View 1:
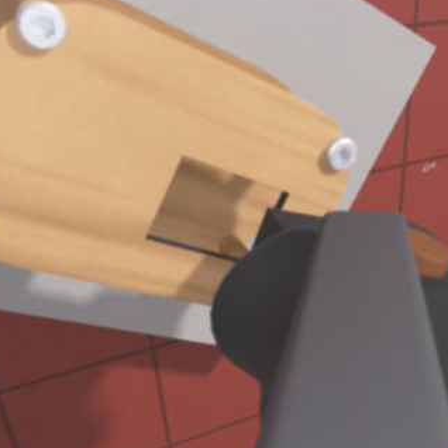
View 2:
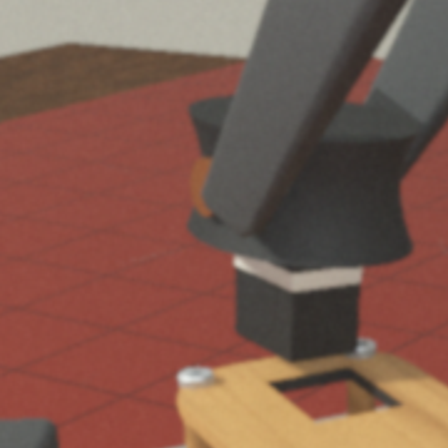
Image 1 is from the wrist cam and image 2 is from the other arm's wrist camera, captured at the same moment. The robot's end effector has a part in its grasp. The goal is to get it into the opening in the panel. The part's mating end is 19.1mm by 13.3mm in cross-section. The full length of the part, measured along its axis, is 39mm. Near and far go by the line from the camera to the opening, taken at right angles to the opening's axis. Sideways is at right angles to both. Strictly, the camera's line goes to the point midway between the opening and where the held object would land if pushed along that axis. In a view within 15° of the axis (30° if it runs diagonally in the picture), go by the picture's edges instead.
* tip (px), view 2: [295, 343]
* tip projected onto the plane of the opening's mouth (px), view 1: [288, 233]
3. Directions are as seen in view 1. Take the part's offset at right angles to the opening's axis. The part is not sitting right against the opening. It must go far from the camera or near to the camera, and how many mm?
Near to the camera, by 12.8 mm.
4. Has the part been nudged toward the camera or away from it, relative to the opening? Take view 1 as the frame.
Away from it
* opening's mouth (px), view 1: [220, 215]
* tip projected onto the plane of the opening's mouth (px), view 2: [296, 368]
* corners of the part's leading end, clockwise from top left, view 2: [237, 334], [299, 325], [354, 353], [291, 363]
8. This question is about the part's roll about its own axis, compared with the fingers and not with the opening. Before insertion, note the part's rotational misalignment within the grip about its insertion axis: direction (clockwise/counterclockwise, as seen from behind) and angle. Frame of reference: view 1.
Clockwise, 26°
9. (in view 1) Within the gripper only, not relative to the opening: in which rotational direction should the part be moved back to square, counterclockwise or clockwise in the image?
Counterclockwise
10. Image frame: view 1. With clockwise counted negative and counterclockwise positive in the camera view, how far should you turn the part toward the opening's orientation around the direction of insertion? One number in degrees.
-8°
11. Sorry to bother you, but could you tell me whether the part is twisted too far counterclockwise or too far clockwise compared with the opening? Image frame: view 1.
Counterclockwise
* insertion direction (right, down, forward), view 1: [-0.50, -0.51, 0.69]
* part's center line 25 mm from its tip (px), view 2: [299, 201]
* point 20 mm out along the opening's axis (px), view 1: [266, 271]
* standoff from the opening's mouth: 4.4 mm
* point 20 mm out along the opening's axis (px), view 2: [329, 277]
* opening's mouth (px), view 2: [333, 393]
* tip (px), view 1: [299, 244]
